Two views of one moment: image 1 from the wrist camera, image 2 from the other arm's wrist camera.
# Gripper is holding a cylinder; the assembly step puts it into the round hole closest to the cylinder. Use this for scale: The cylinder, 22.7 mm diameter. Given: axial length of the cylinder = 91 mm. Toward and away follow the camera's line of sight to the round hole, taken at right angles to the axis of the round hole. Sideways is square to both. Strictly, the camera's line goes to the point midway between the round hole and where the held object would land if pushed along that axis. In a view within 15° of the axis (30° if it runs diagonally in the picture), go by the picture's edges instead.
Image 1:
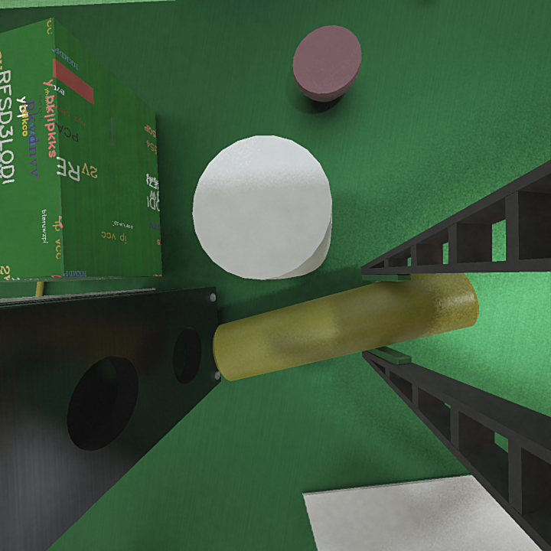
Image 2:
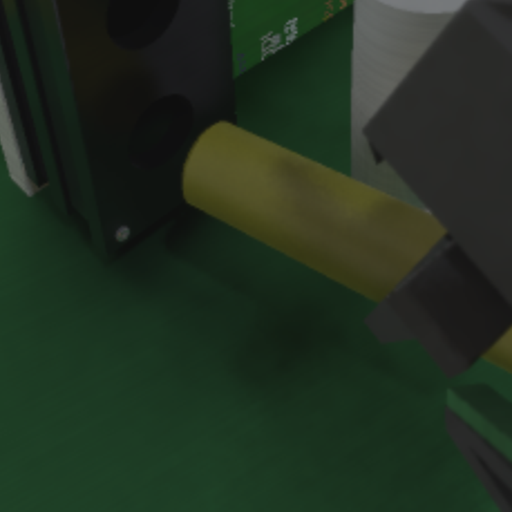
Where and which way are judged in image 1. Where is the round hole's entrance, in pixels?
[188, 354]

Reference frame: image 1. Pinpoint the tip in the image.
[224, 352]

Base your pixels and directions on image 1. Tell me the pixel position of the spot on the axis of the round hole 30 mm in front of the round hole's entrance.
[257, 354]

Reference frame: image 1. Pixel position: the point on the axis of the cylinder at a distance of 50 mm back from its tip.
[345, 322]

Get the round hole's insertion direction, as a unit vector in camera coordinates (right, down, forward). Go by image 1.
[-0.98, 0.06, 0.20]

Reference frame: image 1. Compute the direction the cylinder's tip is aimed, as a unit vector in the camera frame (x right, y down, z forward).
[-0.94, 0.28, 0.18]

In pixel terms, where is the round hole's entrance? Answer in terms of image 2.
[161, 132]

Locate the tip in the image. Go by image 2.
[204, 160]

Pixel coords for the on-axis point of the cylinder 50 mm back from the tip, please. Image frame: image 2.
[385, 249]

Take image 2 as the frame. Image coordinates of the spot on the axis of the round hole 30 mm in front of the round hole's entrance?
[239, 191]

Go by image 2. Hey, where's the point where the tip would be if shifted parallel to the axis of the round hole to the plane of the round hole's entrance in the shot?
[164, 130]

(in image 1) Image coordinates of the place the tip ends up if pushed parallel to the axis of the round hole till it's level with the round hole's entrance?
[188, 352]

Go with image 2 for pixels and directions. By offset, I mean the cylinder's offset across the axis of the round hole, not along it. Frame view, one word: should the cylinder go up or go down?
down

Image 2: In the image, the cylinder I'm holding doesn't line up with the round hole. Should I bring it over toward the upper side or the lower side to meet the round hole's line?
lower

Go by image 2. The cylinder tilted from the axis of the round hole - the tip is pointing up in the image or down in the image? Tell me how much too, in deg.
Down, 10 degrees

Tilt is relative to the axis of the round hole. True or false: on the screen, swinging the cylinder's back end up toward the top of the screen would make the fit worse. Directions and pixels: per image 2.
True

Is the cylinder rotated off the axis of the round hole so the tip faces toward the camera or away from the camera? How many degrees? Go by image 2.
Toward, 7 degrees

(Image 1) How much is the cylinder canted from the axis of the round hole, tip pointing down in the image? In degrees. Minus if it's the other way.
+12

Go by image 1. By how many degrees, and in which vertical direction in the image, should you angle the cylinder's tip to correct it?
12° up
